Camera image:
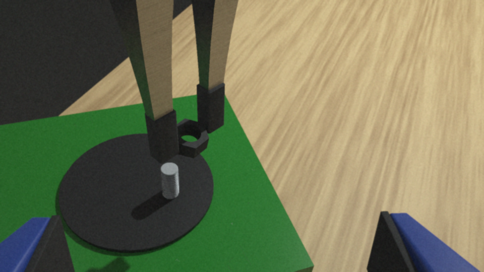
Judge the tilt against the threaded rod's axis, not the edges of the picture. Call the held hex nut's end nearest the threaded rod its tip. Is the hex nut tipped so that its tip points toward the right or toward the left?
Its tip points toward the left.
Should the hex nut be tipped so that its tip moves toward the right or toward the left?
Its tip should move toward the right.
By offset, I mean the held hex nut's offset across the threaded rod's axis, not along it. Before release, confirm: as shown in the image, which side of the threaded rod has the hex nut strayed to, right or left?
Right
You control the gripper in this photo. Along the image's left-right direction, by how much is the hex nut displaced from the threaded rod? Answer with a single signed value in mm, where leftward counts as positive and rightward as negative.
-8.2 mm
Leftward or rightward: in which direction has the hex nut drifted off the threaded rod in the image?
Rightward
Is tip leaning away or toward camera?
away
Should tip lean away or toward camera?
toward
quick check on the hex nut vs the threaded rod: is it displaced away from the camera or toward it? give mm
toward the camera, 11.2 mm
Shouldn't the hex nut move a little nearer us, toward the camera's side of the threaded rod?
No
